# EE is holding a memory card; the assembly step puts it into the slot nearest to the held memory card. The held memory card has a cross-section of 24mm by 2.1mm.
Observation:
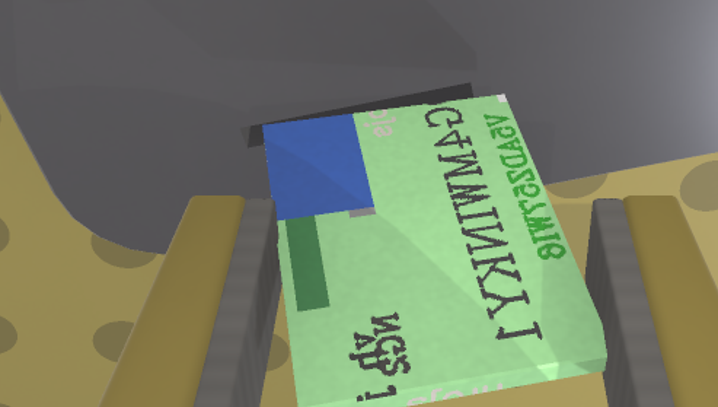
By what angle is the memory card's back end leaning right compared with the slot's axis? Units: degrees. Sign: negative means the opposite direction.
+8.6

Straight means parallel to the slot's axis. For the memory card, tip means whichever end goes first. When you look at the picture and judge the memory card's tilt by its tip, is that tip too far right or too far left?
The tip is too far left.

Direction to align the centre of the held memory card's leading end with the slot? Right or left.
Left

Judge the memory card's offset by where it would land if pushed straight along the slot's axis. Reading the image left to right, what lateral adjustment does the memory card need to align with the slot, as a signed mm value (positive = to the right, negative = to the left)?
-2.9 mm

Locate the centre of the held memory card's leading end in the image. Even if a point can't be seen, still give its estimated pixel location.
(385, 116)

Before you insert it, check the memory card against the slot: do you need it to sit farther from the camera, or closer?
Farther

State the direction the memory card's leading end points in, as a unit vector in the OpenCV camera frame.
[-0.21, -0.61, 0.76]

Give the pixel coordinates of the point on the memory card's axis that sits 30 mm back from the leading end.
(454, 367)

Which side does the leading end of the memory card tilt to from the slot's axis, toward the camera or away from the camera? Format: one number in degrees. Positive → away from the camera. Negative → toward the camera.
-4.8

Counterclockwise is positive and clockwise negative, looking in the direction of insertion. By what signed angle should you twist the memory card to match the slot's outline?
+11.1°

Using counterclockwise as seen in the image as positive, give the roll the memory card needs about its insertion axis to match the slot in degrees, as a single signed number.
11.1

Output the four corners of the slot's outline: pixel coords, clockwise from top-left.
(239, 128), (470, 82), (475, 103), (247, 148)

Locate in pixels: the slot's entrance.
(357, 115)

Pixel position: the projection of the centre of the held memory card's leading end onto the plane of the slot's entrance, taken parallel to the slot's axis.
(384, 87)
